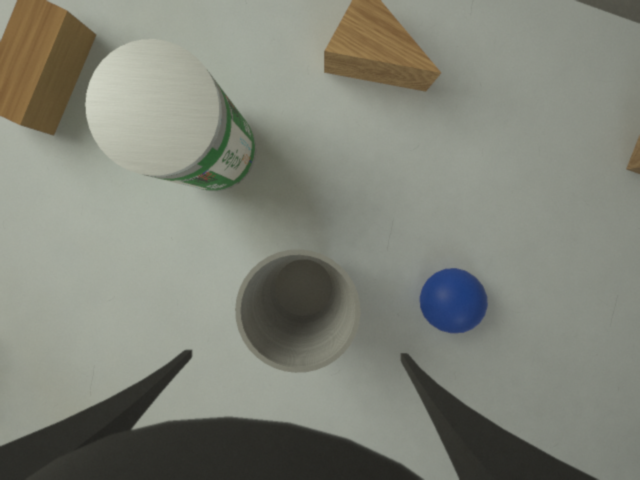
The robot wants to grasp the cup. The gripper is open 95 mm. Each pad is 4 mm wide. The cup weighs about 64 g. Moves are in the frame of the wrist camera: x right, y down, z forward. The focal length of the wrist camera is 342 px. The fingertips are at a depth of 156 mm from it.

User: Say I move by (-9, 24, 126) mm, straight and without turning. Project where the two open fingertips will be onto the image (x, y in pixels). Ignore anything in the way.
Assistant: (239, 332) and (354, 333)

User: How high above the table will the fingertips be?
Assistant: 26 mm

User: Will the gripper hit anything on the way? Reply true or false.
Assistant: false
